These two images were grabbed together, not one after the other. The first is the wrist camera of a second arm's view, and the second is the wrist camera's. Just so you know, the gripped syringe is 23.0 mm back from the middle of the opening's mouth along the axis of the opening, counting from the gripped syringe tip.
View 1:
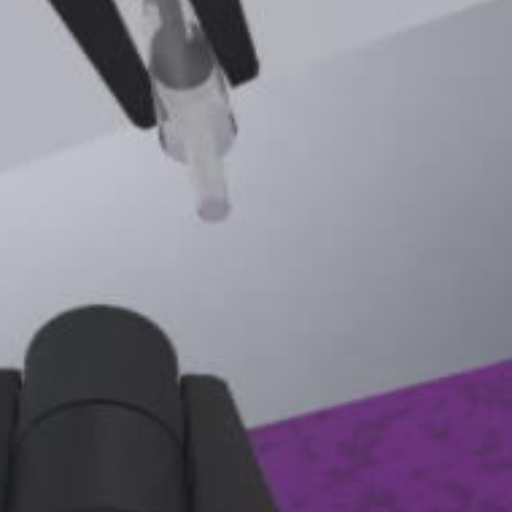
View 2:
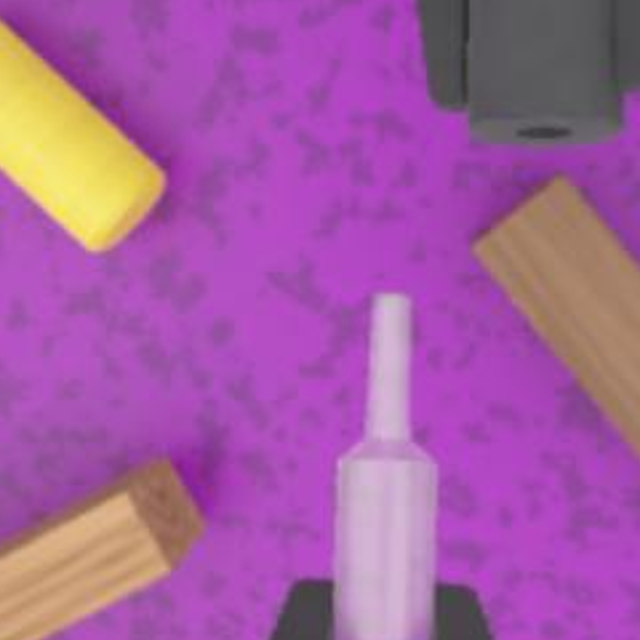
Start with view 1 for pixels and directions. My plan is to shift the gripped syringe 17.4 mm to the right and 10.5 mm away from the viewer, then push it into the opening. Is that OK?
Not yet. That move goes the wrong way. Tilt the gripped syringe's rear end 2.5 deg to the right and 6.1 deg away from the viewer, pivoting on its tip. Shift the gripped syringe 17.4 mm to the left and 10.5 mm away from the viewer. Then push it straight in.
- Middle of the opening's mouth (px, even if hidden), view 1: (101, 367)
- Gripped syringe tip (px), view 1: (214, 210)
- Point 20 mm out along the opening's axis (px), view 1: (102, 286)
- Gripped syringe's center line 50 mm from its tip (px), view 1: (181, 54)
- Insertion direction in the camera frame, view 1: [-0.06, 0.43, -0.90]
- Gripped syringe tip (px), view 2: (391, 297)
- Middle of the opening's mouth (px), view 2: (544, 132)
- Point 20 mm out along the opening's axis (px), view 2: (541, 279)
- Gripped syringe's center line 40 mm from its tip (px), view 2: (383, 602)
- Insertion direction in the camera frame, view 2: [0.03, -1.00, 0.04]
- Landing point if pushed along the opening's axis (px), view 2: (396, 127)
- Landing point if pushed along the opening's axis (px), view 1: (227, 296)
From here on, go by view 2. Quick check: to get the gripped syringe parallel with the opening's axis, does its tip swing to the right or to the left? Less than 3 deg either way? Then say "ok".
ok
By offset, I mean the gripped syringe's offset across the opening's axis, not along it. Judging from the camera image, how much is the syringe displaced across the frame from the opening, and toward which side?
19.9 mm toward the left
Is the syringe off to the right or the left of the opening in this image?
The left
